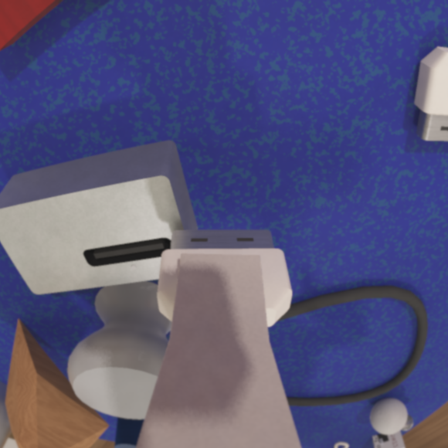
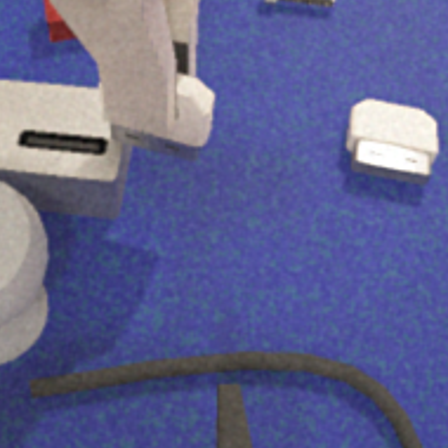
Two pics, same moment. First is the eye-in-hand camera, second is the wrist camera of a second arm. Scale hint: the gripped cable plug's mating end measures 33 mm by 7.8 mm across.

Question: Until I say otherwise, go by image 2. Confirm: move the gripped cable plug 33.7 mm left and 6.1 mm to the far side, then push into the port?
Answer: No. Roll the gripped cable plug 11 deg counterclockwise, as seen from its back end. Then make that move, and slide it straight in.
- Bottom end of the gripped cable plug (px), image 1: [221, 238]
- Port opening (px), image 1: [127, 252]
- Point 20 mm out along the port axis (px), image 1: [118, 294]
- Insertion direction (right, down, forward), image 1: [-0.07, -0.62, 0.78]
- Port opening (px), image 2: [62, 142]
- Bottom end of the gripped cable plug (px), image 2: [155, 143]
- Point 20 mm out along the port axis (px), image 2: [56, 106]
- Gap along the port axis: 2.6 mm
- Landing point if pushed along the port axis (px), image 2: [155, 147]
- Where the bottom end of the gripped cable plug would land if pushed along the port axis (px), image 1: [221, 233]
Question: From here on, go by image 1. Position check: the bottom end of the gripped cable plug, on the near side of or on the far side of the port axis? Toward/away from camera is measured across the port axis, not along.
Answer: Near side
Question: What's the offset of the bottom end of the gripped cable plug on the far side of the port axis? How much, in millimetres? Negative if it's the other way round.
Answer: -13.3
